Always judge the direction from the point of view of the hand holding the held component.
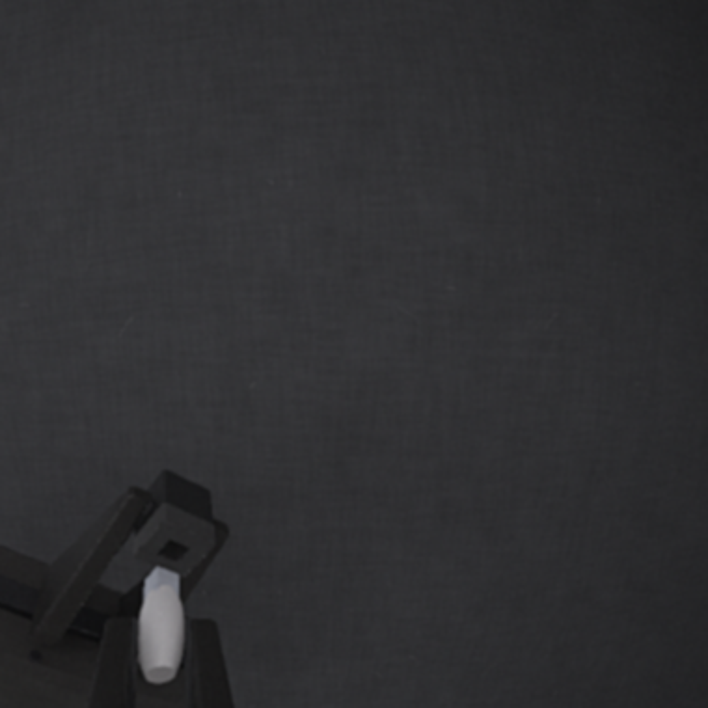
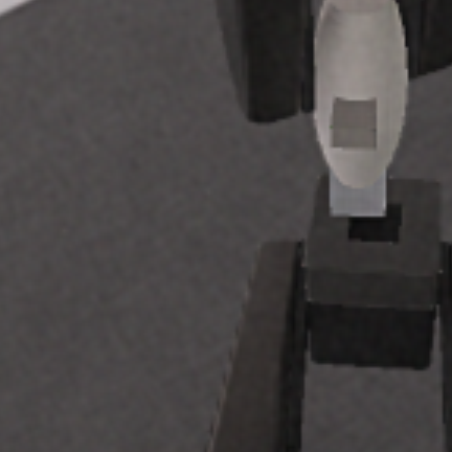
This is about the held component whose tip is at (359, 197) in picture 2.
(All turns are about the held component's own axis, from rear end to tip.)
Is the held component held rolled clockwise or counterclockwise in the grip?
Clockwise
